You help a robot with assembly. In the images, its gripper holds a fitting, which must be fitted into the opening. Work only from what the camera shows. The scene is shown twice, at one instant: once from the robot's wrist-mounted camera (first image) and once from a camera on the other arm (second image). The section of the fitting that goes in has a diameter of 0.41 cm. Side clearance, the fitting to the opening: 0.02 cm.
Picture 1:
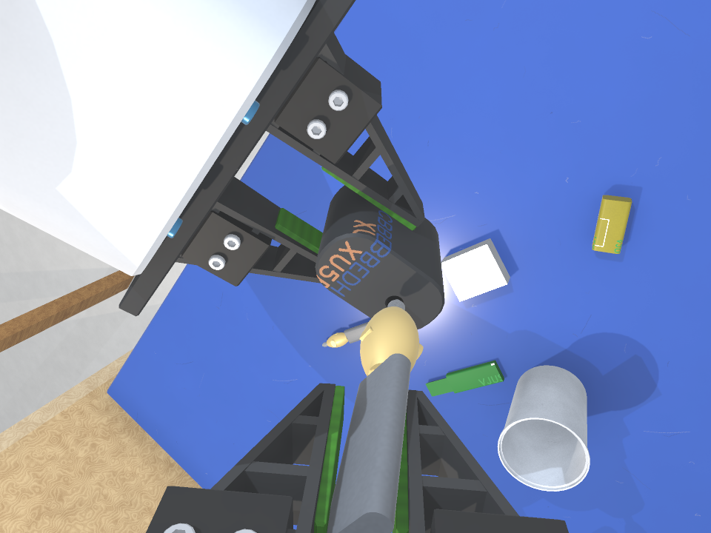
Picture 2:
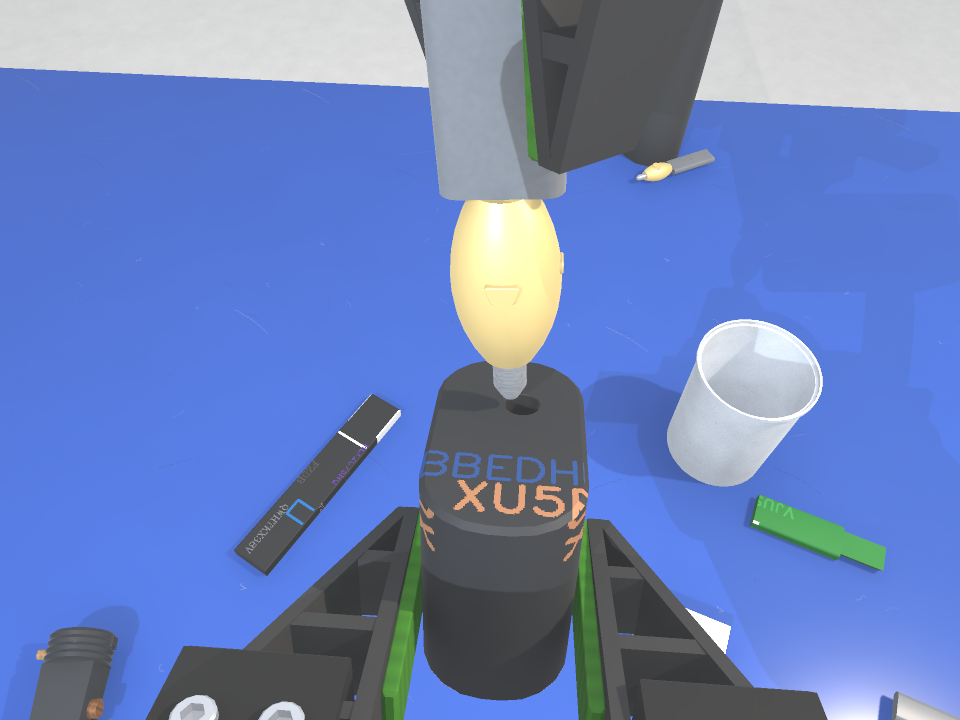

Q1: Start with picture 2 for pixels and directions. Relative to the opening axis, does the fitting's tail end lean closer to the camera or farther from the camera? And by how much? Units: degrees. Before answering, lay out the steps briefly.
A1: If it were straight, the fitting would be seen about 55° from end-on
It's seen about 47° from end-on
Its tail end leans 55 - 47 = 8° closer to the camera, so its leading end points farther from the camera
Final answer: 8° closer
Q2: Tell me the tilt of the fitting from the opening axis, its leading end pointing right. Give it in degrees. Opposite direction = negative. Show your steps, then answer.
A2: Leading end at (510, 393)
30 mm back along its center line: (501, 171)
If it were straight, that would be at (523, 154)
The difference has a component of 20.0 px left
At about 9.94 px/mm, that's 20.0 / 9.94 = 2.0 mm
Its tail end leans asin(2.0 / 30) = 4° that way, so its leading end points right
Final answer: 4
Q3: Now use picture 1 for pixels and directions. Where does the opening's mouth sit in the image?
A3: (394, 303)
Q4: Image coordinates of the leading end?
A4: (397, 303)
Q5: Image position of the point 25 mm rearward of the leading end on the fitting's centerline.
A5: (386, 366)
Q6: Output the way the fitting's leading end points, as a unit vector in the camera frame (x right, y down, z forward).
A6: [0.16, -0.43, 0.89]
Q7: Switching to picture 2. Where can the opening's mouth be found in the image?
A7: (522, 404)
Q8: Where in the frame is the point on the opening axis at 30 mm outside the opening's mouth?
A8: (537, 171)
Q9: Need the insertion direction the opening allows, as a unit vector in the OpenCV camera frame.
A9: [-0.02, 0.85, 0.53]
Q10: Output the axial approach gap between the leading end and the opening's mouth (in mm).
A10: 1.8
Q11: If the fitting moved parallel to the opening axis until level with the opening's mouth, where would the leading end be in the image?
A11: (509, 405)
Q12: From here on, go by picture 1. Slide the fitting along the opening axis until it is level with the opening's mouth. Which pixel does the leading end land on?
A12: (397, 298)
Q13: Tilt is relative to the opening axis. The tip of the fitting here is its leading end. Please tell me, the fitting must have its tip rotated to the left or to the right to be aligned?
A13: To the left.
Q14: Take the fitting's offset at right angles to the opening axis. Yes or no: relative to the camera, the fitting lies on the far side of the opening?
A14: No
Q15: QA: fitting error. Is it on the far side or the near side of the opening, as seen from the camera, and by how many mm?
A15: Near side, 1.4 mm
